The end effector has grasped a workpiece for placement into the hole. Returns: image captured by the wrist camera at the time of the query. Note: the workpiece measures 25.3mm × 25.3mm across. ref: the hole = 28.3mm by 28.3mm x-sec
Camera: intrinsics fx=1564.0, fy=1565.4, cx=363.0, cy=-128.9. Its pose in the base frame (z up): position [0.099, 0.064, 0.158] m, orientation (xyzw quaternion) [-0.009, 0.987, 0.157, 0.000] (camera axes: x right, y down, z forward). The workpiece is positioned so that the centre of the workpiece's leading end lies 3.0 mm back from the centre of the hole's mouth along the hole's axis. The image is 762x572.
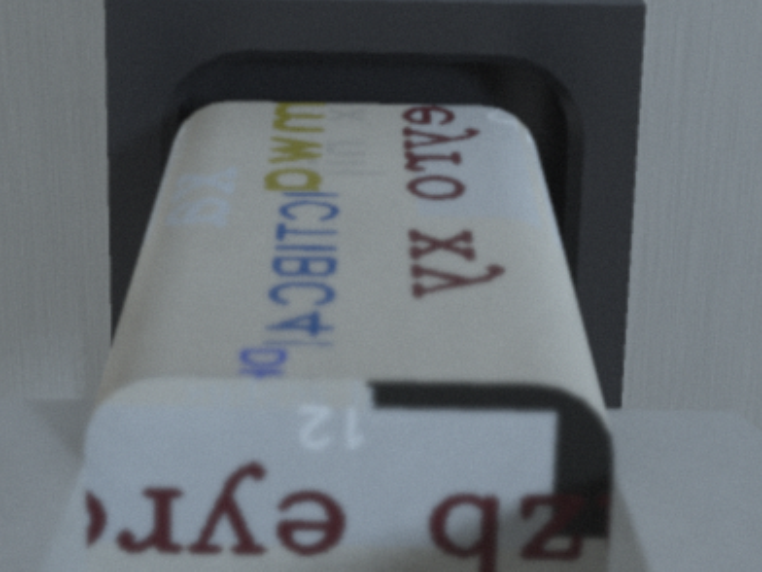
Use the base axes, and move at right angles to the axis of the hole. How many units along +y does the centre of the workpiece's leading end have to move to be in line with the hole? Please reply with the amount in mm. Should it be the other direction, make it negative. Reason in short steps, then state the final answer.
Move right ≈ 1.2 mm, along [-1.00, -0.01, 0.00]
Move to the far side ≈ -0.2 mm, along [-0.01, 1.00, 0.09]
y: 1.2 × -0.01 + -0.2 × 1.0 = -0.2 mm
Final answer: -0.2
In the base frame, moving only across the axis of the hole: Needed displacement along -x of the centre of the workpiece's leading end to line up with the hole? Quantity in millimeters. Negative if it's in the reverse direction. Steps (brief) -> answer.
Move right ≈ 1.2 mm, along [-1.00, -0.01, 0.00]
Move to the far side ≈ -0.2 mm, along [-0.01, 1.00, 0.09]
x: 1.2 × -1.0 + -0.2 × -0.01 = -1.2 mm
Final answer: 1.2
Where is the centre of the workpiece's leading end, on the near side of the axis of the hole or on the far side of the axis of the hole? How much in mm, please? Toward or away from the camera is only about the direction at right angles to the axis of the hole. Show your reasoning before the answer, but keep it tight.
Leading end at (352, 272), hole at (370, 249)
Gap along the axis ≈ 3.0 mm
Pushed straight in, it lands at (353, 252)
Its miss has a component of 2.9 px to the far side
Scale that way ≈ 12.66 px/mm
Offset = 2.9 / 12.66 = 0.2 mm
Final answer: Far side, 0.2 mm
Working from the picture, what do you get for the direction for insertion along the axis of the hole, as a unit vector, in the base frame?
[0.00, 0.09, -1.00]
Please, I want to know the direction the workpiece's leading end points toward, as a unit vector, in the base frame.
[0.00, 0.09, -1.00]
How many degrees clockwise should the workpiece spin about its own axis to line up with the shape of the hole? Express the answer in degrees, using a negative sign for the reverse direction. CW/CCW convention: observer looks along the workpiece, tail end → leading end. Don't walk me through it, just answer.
0
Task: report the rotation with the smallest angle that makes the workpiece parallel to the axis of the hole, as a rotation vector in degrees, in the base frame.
[0, 0, 0]
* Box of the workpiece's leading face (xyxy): [172, 100, 539, 435]
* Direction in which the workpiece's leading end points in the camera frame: [0.00, -0.23, 0.97]
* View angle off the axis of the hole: 27°
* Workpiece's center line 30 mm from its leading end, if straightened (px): (347, 545)
